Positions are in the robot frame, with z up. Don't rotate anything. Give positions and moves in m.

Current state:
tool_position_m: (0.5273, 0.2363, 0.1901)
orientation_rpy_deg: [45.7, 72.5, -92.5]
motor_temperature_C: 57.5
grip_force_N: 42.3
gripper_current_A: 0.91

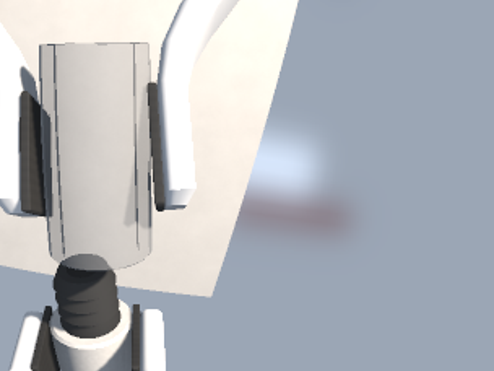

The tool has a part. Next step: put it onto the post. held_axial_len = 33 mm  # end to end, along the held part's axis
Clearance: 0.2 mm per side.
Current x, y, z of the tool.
(0.5273, 0.2363, 0.1901)
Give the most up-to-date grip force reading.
42.3 N
